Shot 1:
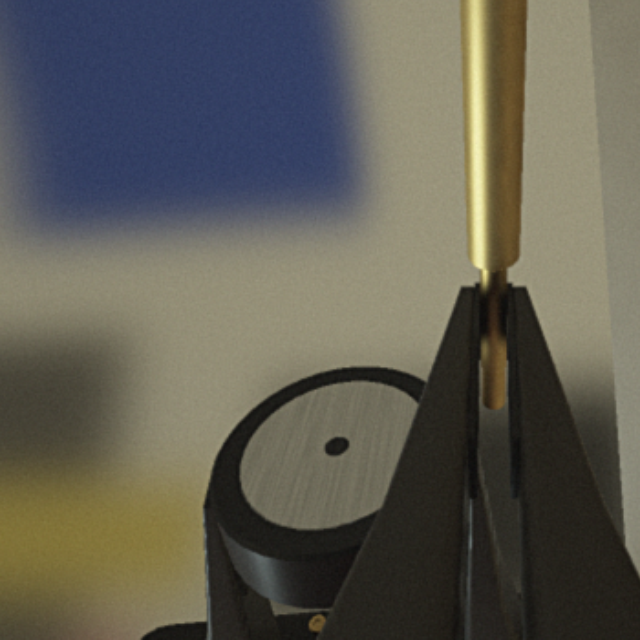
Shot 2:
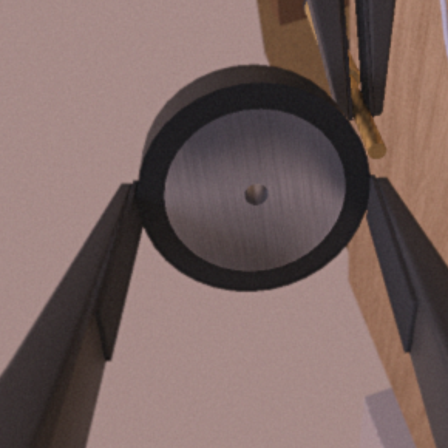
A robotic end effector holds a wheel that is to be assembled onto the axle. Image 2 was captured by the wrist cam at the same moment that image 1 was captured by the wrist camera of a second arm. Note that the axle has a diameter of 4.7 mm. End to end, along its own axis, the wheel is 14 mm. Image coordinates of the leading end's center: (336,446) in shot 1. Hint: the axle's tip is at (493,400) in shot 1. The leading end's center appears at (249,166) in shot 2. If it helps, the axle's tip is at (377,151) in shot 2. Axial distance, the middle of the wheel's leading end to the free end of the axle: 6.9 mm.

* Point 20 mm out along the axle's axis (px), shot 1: (493,458)
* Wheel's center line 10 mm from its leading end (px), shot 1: (345,481)
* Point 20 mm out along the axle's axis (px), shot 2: (399,203)
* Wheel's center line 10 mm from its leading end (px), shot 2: (254,186)
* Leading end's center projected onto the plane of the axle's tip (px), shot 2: (248,149)
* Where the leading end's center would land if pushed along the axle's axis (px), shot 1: (332,424)
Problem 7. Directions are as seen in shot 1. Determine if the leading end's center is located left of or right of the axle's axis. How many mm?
Left, 31.4 mm
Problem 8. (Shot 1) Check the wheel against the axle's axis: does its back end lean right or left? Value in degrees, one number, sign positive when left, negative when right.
-2.2
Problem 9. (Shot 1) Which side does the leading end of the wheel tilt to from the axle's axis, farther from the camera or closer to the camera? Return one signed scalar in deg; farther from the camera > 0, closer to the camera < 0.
9.8
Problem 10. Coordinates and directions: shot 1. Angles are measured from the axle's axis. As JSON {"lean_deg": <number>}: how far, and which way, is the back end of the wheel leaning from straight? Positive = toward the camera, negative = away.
{"lean_deg": 9.8}
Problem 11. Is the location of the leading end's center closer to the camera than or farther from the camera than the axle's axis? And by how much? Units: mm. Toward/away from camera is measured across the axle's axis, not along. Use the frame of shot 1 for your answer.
Closer, 0.1 mm
